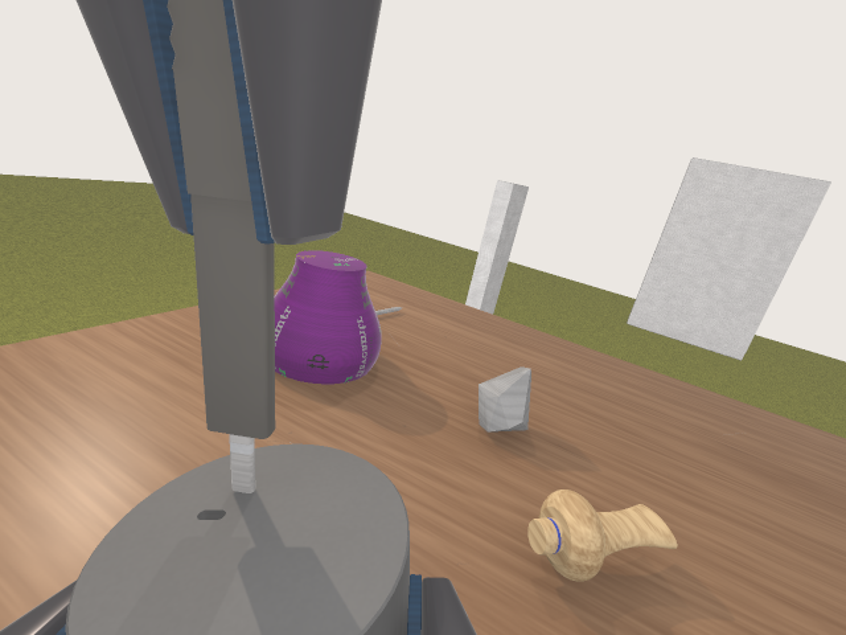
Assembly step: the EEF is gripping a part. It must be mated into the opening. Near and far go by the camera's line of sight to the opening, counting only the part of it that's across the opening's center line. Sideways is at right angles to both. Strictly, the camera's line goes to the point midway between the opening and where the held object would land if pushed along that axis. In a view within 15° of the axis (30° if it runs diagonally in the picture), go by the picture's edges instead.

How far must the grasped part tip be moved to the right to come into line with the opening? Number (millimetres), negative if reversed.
-5

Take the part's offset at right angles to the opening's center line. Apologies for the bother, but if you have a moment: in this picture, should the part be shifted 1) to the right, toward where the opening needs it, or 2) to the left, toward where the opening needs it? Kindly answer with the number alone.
2

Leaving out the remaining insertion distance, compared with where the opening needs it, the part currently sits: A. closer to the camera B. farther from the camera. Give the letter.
B

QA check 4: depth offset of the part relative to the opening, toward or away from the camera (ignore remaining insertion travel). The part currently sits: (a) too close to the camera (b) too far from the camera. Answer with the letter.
b

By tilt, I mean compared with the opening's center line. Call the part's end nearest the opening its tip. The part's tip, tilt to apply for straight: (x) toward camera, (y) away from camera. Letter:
x

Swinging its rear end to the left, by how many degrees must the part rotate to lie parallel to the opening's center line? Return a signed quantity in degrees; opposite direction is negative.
4.8

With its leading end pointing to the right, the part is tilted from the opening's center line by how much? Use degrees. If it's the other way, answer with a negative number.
-4.8

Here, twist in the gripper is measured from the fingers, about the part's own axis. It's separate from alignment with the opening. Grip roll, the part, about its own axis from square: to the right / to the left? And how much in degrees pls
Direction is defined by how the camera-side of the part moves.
Right, 26.7°

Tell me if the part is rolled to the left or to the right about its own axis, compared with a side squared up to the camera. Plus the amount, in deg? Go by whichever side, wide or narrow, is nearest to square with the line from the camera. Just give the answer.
Left, 28.5°

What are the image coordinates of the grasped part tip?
[243, 488]

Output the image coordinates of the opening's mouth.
[211, 514]

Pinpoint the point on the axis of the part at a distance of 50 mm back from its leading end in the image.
[230, 129]

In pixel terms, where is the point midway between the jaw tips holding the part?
[252, 235]

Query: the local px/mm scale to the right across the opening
8.2

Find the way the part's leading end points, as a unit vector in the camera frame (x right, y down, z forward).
[-0.11, 0.93, 0.34]

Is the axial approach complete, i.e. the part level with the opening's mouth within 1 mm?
Yes

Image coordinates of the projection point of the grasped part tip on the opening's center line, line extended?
[211, 513]

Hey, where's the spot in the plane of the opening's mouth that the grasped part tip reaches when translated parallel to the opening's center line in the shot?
[244, 490]
